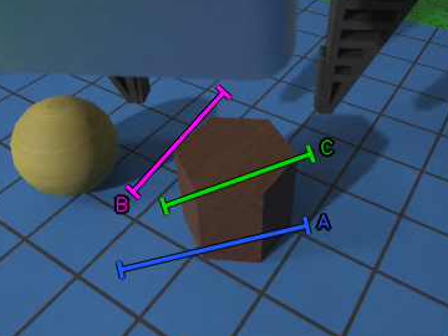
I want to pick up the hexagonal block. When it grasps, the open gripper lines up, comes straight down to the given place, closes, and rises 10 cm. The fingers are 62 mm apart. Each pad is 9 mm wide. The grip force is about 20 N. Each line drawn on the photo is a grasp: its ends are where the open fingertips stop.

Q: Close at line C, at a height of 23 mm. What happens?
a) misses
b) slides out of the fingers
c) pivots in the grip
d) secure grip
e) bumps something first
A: d
